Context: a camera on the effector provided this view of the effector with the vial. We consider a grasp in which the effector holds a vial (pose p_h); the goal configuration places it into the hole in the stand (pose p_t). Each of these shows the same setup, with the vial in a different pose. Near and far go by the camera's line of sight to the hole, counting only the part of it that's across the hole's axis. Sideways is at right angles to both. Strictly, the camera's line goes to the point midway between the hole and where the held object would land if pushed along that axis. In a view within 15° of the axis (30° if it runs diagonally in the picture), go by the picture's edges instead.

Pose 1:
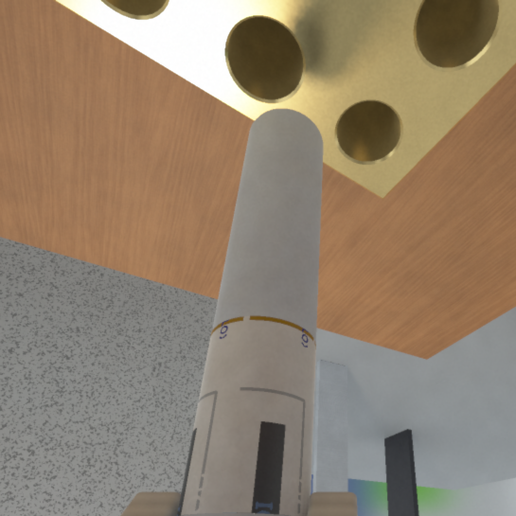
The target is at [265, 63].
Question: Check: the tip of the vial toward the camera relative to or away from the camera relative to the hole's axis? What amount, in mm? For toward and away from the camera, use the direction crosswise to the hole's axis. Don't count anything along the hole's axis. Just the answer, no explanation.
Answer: away, 4.7 mm
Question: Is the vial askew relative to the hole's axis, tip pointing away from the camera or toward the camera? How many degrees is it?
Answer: 0°

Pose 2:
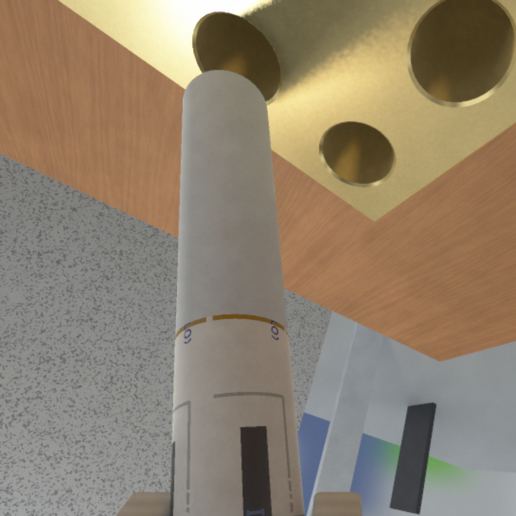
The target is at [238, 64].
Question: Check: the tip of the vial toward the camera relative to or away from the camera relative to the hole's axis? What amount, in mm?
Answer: away, 2.9 mm
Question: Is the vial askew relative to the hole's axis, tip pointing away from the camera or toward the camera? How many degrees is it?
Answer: away, 13°

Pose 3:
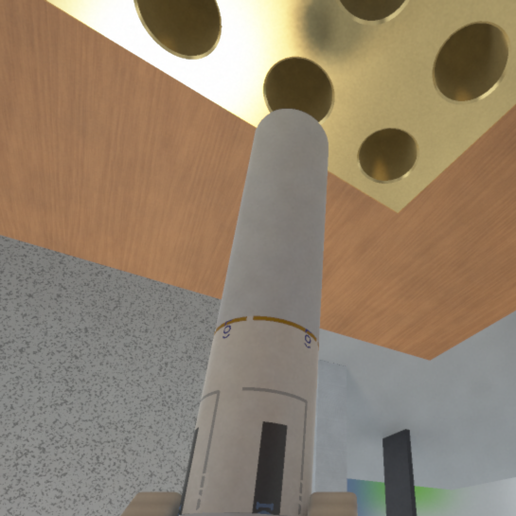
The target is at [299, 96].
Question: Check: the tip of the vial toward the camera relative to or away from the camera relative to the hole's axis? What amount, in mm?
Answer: toward, 4.1 mm

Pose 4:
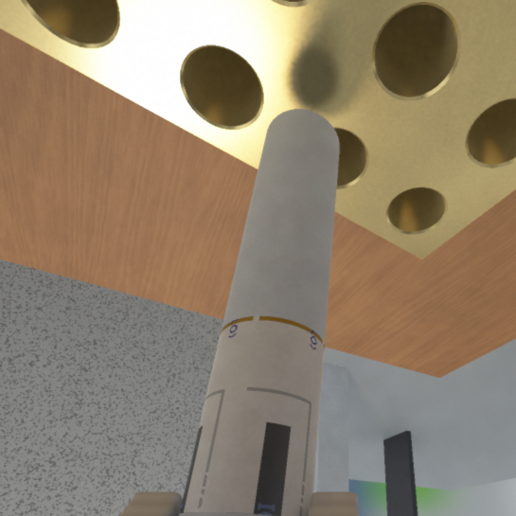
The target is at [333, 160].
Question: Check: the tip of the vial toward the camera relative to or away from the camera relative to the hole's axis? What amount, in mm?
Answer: toward, 14.3 mm

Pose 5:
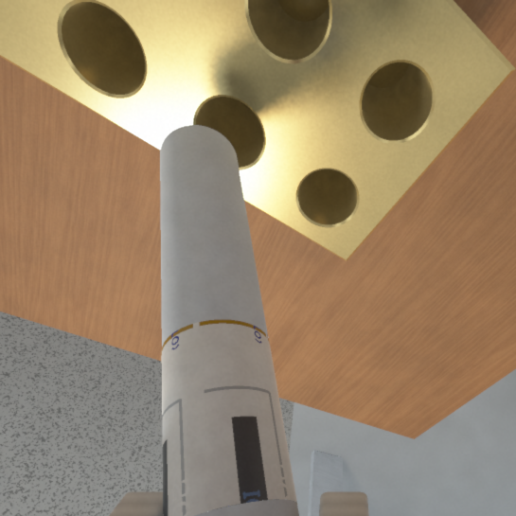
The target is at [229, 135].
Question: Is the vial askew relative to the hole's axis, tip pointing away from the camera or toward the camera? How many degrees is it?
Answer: 0°

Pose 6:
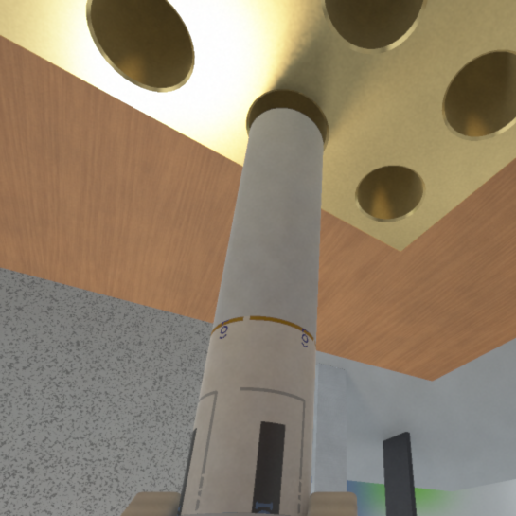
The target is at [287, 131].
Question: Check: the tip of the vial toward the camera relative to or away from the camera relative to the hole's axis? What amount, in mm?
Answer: 0.0 mm
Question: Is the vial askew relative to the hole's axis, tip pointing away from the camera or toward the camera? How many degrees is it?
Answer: 0°

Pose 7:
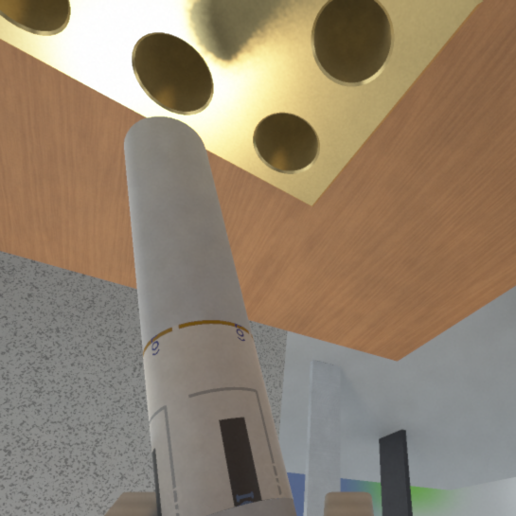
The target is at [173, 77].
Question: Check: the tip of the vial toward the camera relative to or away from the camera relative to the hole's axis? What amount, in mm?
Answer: away, 0.3 mm

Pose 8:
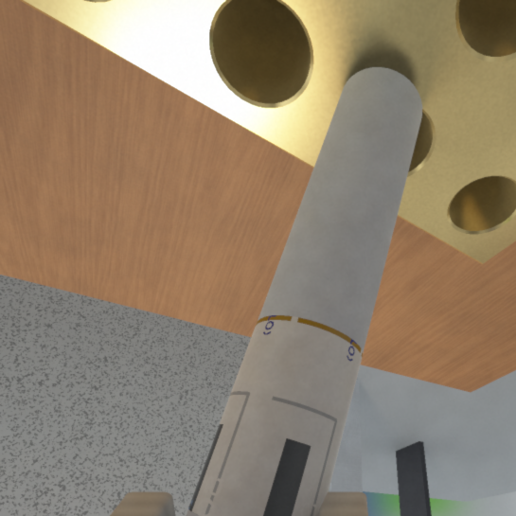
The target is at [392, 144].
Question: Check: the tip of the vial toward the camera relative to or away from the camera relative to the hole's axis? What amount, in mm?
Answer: toward, 10.9 mm
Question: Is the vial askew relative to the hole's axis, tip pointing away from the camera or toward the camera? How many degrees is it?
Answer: toward, 6°
